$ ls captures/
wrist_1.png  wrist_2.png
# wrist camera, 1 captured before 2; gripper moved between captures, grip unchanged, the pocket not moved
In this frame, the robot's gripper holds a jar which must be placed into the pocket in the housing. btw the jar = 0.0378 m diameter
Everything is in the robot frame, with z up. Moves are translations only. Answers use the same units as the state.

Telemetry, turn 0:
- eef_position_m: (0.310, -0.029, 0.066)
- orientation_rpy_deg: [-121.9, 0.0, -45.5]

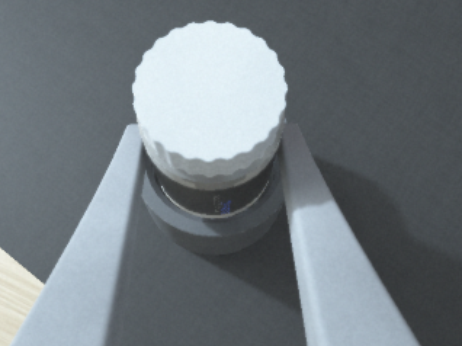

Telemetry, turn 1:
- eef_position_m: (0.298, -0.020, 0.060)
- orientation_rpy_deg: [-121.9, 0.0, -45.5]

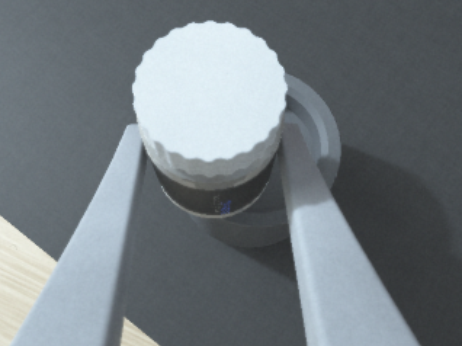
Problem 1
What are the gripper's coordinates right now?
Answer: (0.298, -0.020, 0.060)
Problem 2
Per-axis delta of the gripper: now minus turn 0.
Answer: (-0.012, 0.009, -0.006)
